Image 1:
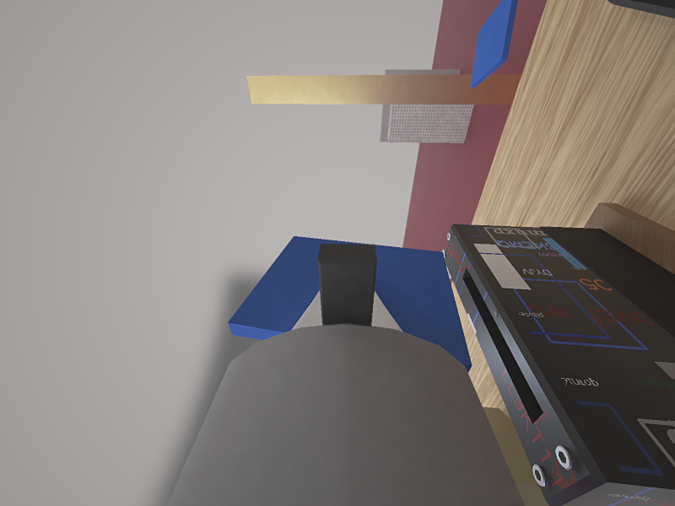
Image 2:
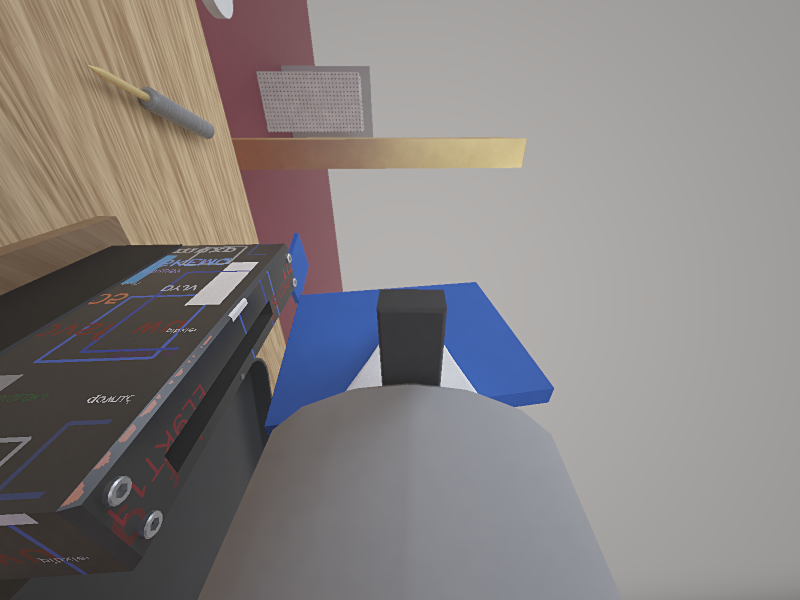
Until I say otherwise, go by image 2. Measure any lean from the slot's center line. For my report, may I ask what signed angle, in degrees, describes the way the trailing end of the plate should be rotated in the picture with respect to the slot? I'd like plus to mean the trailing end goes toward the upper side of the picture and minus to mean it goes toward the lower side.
-4°
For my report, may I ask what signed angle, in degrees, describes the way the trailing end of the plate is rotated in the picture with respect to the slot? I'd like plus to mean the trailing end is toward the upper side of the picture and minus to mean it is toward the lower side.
+4°
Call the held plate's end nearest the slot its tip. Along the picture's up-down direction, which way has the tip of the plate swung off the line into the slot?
Downward
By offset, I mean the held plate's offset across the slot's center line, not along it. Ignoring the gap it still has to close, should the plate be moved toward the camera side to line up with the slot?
Yes
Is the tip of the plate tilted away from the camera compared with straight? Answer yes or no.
no
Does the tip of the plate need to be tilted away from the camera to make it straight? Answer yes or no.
yes
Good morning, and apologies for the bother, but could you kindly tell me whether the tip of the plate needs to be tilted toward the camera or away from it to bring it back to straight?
Away
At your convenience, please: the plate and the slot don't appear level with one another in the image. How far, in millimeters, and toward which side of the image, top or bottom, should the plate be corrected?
Toward the bottom, 3.4 mm
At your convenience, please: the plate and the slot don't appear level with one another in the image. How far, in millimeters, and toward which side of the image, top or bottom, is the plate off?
Toward the top, 3.4 mm
